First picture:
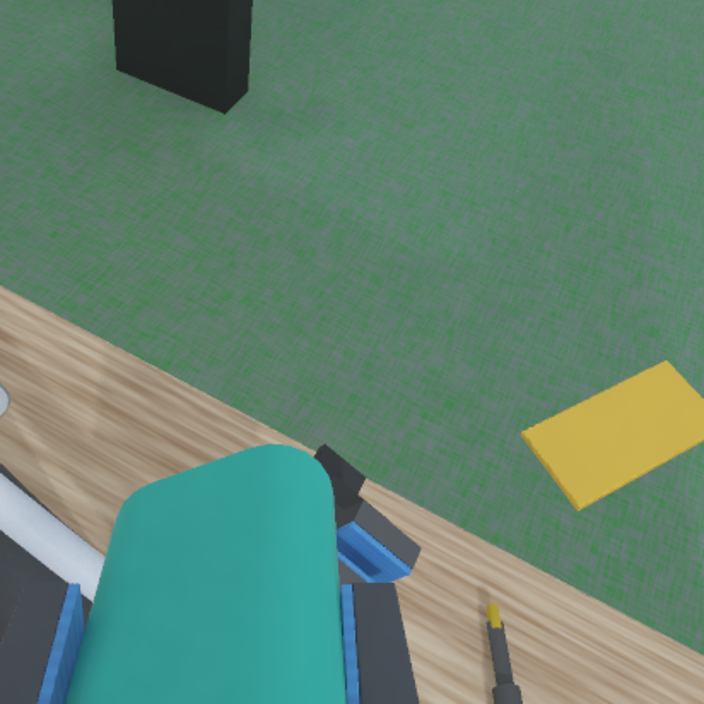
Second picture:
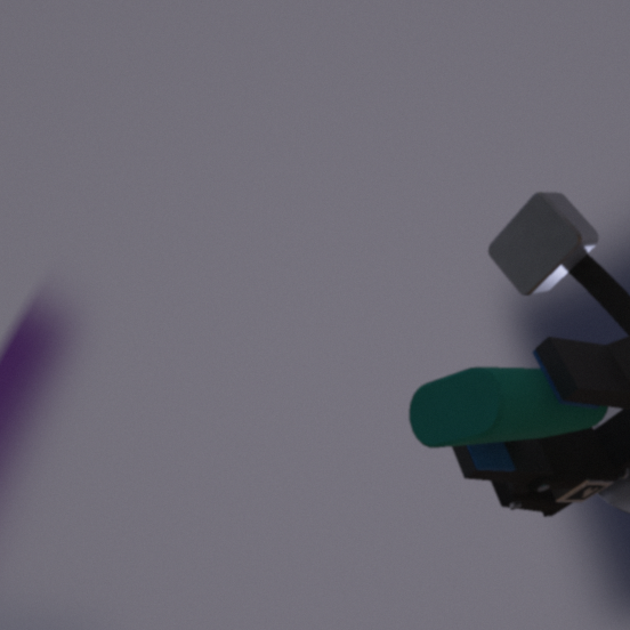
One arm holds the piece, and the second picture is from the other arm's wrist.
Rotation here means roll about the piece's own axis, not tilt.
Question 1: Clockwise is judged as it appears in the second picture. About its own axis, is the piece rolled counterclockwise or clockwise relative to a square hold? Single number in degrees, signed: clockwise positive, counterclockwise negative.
22
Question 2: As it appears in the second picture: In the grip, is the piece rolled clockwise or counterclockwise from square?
Clockwise
